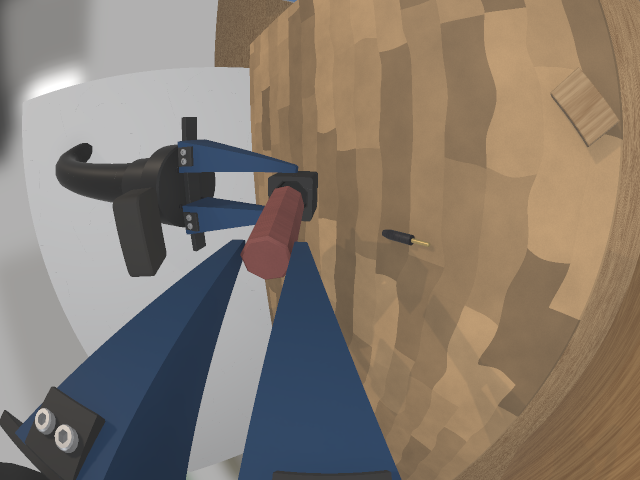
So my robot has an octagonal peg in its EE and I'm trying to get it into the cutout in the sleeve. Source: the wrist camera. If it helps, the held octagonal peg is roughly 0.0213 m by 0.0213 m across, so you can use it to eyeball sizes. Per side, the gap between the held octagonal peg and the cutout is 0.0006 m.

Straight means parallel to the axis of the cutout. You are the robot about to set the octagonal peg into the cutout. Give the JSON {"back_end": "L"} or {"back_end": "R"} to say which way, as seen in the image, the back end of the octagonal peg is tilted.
{"back_end": "R"}
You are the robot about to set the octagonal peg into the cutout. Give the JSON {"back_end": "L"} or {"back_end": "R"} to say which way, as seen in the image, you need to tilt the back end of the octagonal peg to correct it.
{"back_end": "L"}
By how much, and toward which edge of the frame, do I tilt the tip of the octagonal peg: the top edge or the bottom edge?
8.4° toward the bottom edge
